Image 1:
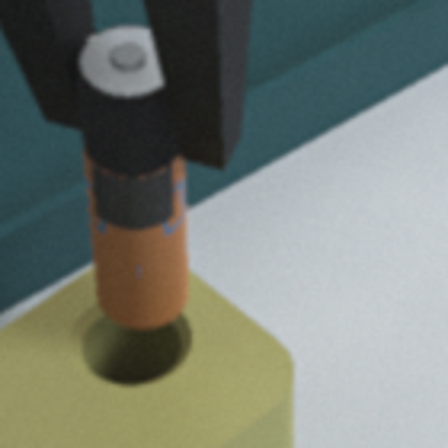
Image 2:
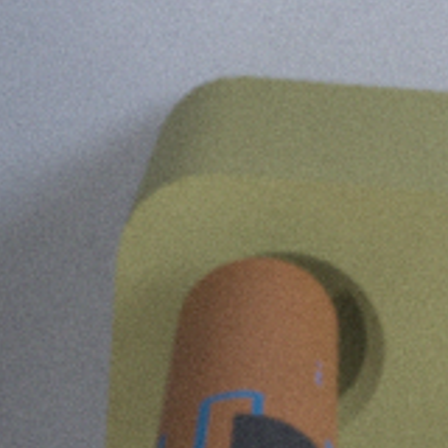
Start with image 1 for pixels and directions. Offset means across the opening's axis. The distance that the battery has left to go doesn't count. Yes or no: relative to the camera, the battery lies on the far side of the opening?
Yes
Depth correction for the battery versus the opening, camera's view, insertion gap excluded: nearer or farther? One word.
nearer
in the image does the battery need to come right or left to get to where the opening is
left
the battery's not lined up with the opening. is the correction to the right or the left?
to the left
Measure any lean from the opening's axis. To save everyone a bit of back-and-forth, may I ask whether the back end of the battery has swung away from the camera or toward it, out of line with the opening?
Toward
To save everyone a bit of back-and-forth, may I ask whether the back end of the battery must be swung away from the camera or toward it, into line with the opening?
Away
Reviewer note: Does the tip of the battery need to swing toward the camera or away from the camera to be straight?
The tip needs to swing 3° toward the camera.
